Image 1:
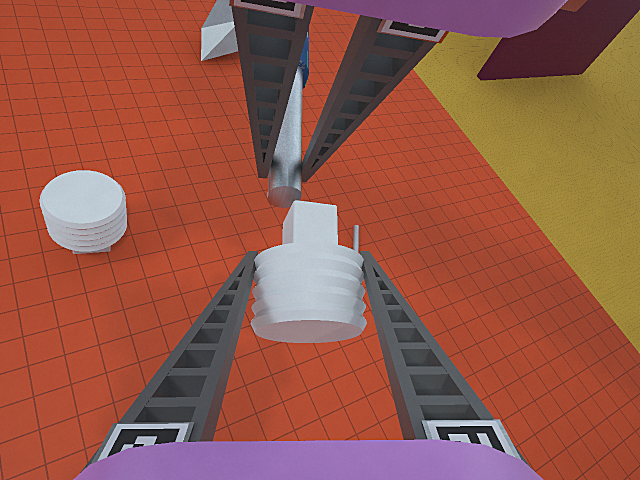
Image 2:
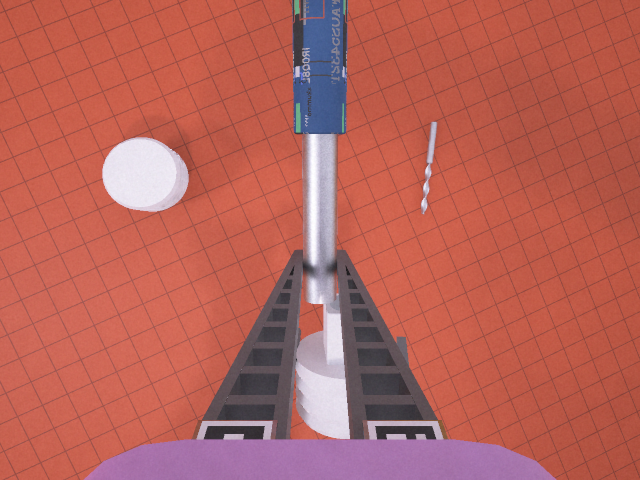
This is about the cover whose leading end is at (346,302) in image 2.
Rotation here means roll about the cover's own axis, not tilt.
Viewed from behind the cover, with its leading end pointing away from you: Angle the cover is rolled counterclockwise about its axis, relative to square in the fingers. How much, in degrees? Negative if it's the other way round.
-15
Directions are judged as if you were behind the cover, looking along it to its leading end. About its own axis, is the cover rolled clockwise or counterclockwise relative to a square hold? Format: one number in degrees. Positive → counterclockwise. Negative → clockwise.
-15
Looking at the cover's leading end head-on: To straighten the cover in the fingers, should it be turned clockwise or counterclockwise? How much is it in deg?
Clockwise, 15°
